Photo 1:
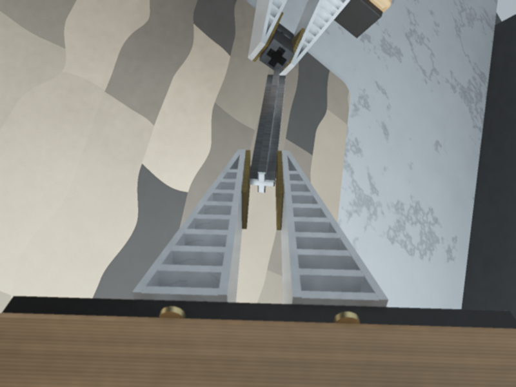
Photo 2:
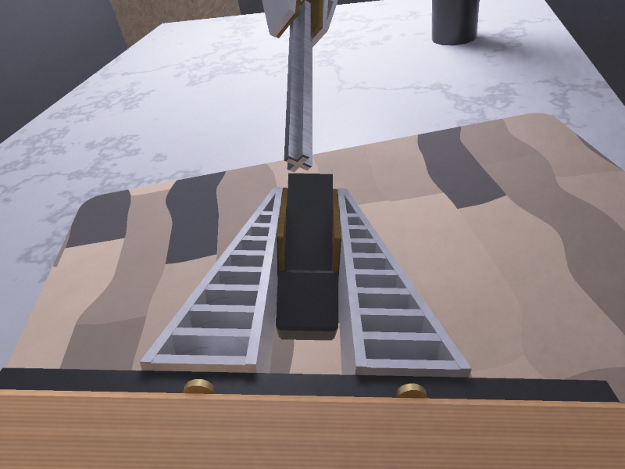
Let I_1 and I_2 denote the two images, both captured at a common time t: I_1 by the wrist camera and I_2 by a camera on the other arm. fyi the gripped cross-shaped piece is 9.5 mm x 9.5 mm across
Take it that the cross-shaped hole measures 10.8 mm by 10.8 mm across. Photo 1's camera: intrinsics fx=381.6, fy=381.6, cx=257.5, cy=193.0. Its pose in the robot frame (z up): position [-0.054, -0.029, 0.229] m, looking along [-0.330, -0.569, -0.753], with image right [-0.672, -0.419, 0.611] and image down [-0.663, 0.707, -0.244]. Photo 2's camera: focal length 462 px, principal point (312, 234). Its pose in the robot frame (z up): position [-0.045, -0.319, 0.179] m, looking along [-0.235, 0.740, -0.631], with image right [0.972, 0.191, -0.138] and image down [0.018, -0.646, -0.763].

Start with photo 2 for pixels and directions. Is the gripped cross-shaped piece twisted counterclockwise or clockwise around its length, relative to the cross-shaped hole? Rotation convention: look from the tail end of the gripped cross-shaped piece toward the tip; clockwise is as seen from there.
counterclockwise
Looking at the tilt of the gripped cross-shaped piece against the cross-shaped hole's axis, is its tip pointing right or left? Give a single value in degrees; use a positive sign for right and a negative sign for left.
+0.7
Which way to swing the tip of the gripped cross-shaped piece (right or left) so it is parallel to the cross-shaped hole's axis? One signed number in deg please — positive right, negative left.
-0.7
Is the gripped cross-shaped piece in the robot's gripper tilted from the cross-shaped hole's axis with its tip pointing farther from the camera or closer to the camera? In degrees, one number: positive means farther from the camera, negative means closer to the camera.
-8.9
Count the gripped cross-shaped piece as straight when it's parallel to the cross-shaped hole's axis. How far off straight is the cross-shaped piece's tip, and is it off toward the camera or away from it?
8.9°, toward the camera
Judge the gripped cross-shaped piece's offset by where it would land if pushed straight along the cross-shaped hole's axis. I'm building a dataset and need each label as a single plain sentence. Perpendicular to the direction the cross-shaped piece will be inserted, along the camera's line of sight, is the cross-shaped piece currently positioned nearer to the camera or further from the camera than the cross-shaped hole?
It is positioned further from the camera.
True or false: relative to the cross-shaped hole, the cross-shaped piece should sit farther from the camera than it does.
False
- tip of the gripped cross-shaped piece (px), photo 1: (276, 76)
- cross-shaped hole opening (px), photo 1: (276, 57)
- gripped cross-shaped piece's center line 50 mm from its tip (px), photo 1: (269, 129)
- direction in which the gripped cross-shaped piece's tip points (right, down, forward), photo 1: [0.10, -0.67, 0.74]
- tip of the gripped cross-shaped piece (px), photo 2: (298, 164)
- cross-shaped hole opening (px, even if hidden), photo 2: (310, 184)
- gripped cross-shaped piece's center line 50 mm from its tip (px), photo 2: (300, 64)
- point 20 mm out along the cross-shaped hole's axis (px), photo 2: (311, 130)
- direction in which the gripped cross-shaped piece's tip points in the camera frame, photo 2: [0.00, 0.86, -0.52]
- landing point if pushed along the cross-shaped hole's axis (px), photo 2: (297, 192)
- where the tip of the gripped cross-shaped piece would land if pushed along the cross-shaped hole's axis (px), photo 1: (276, 70)
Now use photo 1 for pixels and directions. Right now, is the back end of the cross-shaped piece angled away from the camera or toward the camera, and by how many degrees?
Away from the camera, 7.5 degrees
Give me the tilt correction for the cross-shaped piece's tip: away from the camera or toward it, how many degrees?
Away from the camera, 7.5°
